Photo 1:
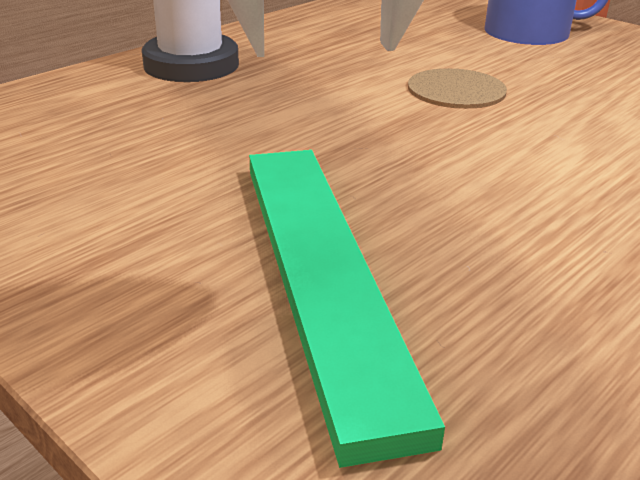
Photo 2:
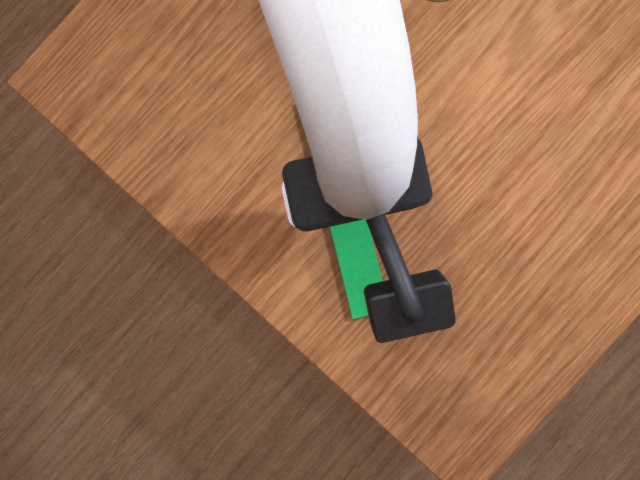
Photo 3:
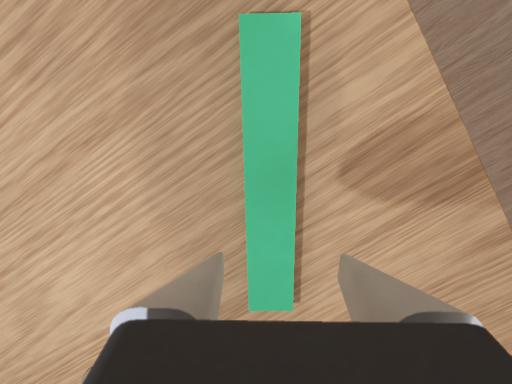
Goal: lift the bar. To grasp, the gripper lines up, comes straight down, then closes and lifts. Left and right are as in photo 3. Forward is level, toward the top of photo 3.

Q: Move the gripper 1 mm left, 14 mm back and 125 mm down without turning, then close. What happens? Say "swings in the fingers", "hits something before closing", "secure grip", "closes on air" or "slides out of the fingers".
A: secure grip

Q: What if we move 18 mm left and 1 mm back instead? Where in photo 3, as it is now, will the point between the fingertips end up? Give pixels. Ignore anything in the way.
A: (245, 267)

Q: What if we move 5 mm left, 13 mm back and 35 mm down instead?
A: (268, 252)

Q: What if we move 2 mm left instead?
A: (277, 266)

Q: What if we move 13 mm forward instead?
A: (282, 243)
